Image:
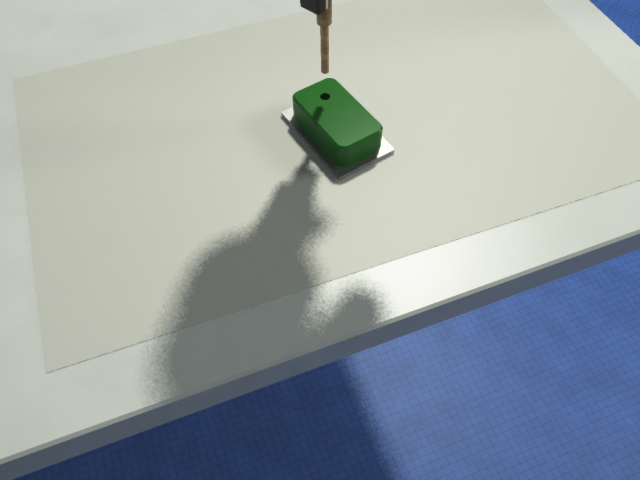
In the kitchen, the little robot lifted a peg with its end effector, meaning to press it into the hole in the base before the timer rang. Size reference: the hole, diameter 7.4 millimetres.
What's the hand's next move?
It's lined up and straight, so slide it straight in.

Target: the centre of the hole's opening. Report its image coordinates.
x=325, y=96

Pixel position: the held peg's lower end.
x=325, y=71

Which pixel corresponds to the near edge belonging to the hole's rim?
x=325, y=100

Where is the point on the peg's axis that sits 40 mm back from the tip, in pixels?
x=324, y=20

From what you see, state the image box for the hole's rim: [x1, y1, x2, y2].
[319, 93, 330, 100]

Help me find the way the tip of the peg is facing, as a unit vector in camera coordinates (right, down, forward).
[0.02, 0.57, 0.82]

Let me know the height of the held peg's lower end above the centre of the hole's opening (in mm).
22.7 mm

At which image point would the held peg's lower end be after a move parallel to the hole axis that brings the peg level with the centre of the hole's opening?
x=325, y=96

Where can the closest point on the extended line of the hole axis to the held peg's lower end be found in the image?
x=324, y=71

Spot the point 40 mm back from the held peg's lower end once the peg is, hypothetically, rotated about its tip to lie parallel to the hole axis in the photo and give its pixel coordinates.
x=324, y=20
